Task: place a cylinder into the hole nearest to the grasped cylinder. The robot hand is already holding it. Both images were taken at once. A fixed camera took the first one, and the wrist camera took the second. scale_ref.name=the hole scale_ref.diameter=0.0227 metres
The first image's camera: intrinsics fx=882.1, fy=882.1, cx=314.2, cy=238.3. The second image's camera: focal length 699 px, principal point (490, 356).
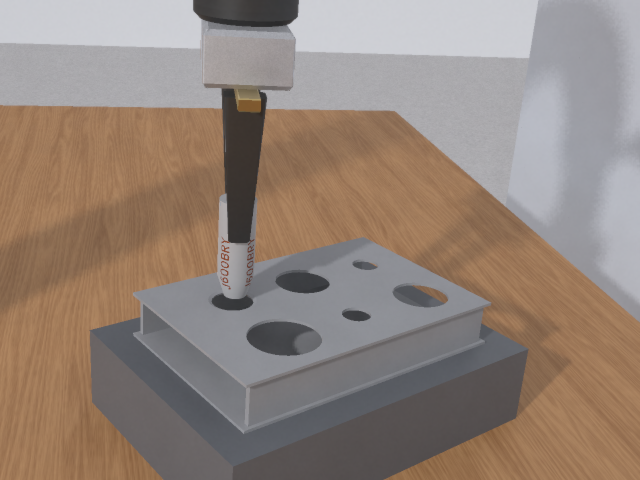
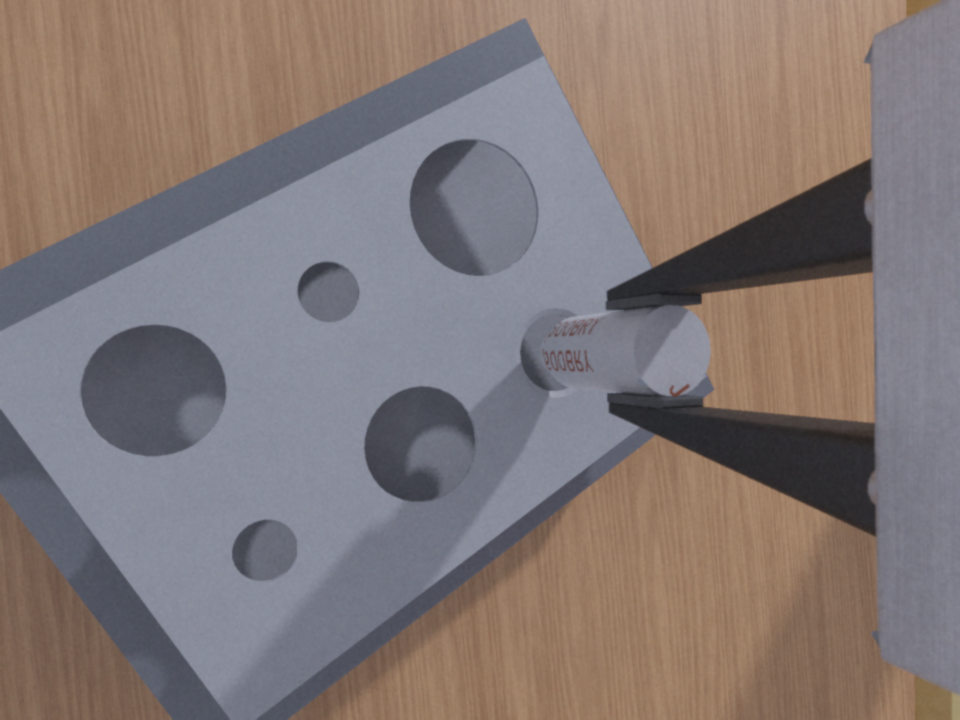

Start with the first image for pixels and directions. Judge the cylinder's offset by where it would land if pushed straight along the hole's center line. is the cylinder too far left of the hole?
no
